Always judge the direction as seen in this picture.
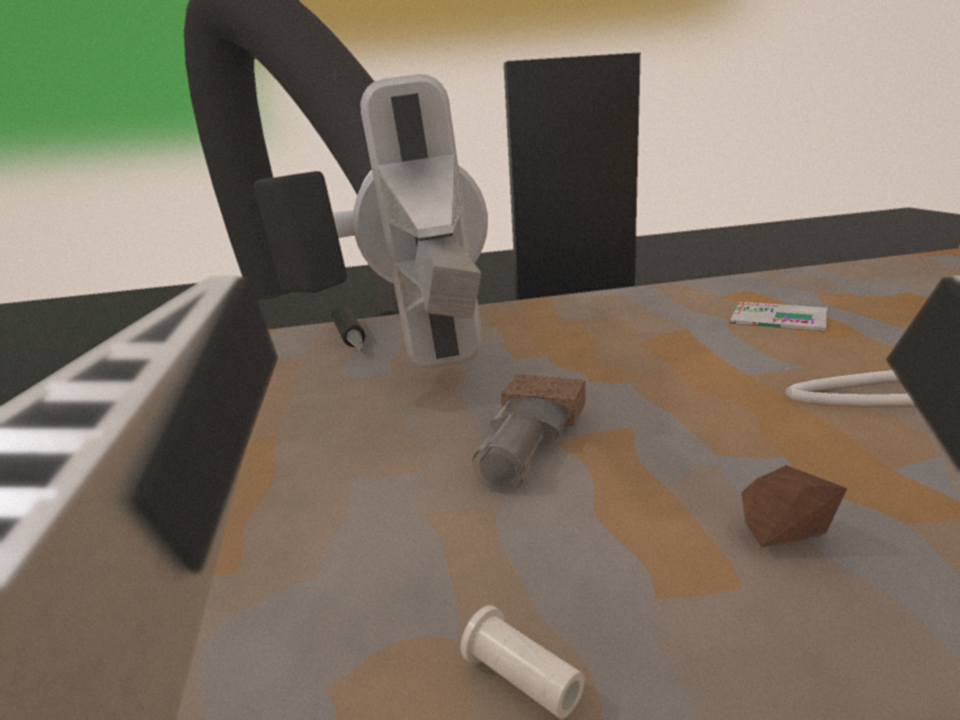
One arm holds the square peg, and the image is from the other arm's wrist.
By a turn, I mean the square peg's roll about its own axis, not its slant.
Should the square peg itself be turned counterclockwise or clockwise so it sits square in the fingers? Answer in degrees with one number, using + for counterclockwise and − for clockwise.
18
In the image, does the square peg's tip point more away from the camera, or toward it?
Toward
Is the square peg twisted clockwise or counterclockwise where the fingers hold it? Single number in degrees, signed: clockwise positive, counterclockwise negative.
18
